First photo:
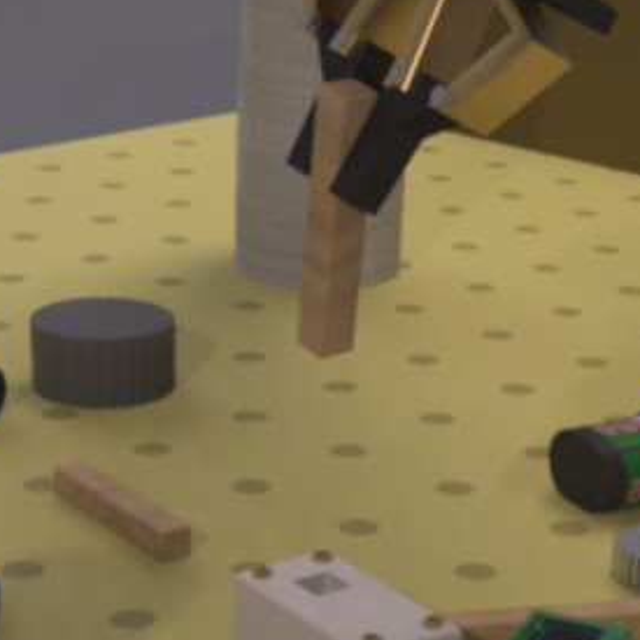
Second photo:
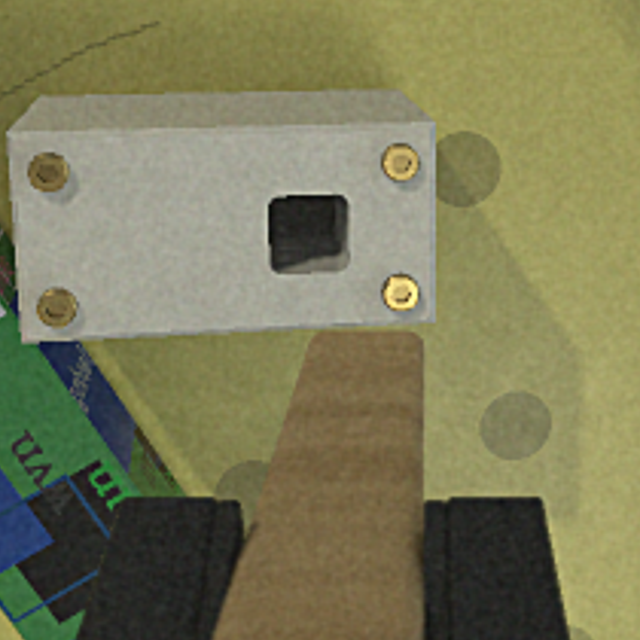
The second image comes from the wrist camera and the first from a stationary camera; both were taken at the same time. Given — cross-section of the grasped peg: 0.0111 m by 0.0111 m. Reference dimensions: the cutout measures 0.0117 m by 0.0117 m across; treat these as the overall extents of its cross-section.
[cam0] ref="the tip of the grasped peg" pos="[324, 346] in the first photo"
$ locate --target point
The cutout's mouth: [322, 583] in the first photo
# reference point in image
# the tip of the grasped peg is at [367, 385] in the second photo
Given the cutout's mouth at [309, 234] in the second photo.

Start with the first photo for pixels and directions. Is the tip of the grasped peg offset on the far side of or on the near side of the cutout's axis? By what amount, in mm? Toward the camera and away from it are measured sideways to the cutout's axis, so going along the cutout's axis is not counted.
0.1 mm to the near side
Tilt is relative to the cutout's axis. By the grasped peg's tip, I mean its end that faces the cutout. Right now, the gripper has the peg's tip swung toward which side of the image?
Left
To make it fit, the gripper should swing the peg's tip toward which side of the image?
Right
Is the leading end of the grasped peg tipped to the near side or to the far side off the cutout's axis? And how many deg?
9° to the far side
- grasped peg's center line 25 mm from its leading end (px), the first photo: [332, 257]
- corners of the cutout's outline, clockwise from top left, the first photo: [291, 580], [327, 571], [353, 586], [317, 596]
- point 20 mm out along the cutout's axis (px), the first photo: [324, 514]
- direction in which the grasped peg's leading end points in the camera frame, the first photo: [-0.12, 0.84, 0.52]
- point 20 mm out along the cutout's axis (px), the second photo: [321, 270]
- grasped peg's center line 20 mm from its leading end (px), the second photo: [356, 459]
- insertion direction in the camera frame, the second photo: [-0.16, -0.22, 0.96]
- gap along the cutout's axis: 66.3 mm
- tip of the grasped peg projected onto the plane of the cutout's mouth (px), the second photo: [312, 229]
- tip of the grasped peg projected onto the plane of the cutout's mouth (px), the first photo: [319, 583]
